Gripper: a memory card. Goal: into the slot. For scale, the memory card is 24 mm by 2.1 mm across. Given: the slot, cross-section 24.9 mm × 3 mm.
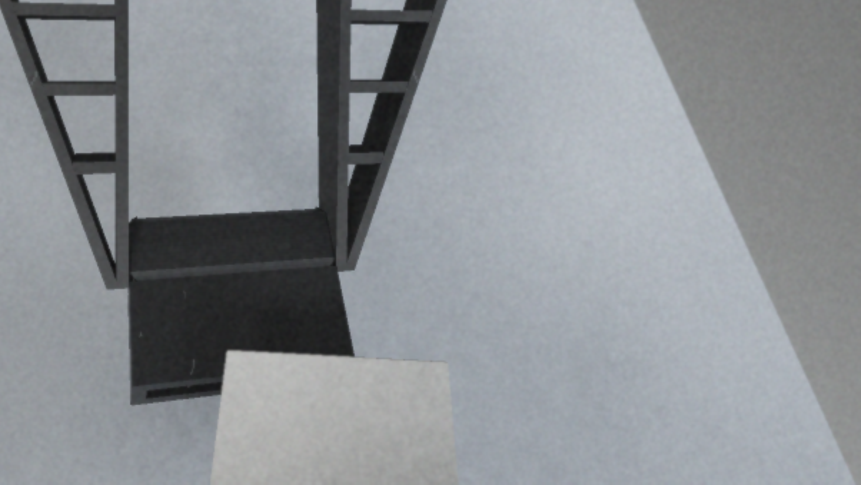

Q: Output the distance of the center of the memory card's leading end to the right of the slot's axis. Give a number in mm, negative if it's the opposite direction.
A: +11.1
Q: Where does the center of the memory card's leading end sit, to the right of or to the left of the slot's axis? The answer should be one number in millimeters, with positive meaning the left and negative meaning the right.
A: -11.1
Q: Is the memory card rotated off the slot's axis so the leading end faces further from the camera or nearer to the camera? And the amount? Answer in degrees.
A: 8° further
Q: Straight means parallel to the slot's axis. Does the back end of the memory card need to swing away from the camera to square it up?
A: Yes
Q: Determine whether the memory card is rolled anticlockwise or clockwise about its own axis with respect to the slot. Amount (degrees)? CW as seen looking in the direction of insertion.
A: 7° anticlockwise
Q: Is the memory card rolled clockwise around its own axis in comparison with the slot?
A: No
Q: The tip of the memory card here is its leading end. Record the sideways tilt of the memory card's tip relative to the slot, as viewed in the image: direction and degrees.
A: Right, 12°
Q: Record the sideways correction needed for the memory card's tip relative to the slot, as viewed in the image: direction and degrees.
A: Left, 12°
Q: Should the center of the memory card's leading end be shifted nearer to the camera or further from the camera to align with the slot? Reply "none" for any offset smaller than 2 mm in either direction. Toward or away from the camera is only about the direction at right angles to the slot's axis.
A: Further
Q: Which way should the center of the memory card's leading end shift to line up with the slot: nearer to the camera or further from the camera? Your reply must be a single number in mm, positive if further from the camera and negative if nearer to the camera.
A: +18.0
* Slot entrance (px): (245,383)
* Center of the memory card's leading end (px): (337,359)
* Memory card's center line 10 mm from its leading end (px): (335,453)
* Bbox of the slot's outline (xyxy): [145, 368, 340, 398]
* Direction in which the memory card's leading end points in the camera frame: [0.01, -0.68, 0.74]
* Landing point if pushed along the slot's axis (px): (328,312)
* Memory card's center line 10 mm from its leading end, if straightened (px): (355,456)
